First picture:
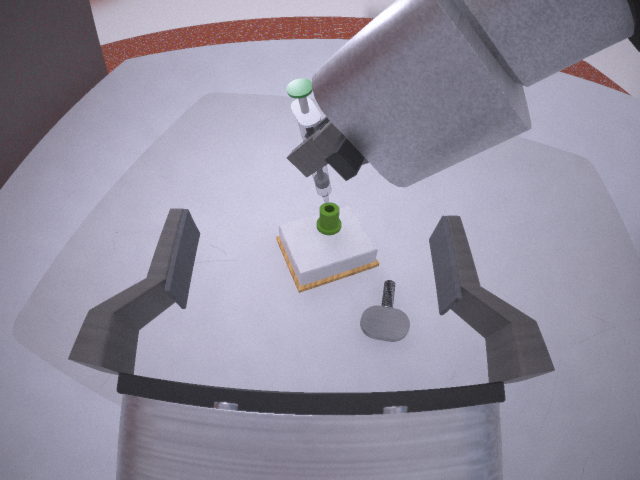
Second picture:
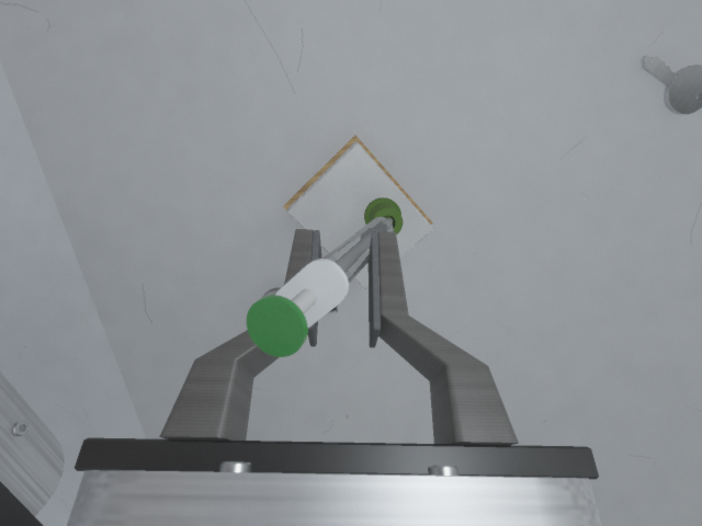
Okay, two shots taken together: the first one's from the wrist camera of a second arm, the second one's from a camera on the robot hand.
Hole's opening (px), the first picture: (329, 208)
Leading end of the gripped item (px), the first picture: (327, 202)
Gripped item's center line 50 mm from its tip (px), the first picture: (316, 159)
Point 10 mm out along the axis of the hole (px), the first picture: (329, 197)
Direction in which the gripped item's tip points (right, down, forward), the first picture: [0.13, 0.38, 0.92]
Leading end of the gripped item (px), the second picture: (389, 221)
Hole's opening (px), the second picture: (387, 223)
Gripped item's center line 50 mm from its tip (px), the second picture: (357, 251)
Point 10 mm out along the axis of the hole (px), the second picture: (391, 228)
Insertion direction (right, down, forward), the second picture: [-0.06, -0.31, 0.95]
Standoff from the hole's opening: 5.1 mm
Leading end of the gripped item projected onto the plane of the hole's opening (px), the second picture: (387, 219)
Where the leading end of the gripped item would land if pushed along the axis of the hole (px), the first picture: (326, 208)
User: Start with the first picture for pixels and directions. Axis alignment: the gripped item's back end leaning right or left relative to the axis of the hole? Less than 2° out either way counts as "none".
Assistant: Left
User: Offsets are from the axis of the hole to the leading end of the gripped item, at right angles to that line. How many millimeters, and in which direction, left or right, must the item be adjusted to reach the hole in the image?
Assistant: 1.8 mm, right
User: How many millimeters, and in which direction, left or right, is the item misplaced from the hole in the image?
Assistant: 1.8 mm, left
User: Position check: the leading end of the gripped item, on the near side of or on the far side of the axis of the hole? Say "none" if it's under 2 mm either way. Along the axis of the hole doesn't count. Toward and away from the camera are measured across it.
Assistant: none
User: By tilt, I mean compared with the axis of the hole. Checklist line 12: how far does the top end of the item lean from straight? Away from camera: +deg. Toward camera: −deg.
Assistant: -18.8°
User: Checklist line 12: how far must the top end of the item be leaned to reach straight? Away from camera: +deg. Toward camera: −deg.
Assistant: 18.8°
